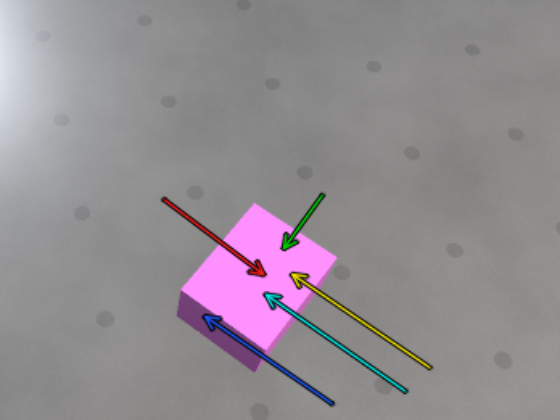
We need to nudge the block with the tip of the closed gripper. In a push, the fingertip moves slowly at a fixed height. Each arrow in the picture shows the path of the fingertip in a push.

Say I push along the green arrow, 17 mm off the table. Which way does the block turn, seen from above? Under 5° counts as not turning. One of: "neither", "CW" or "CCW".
neither
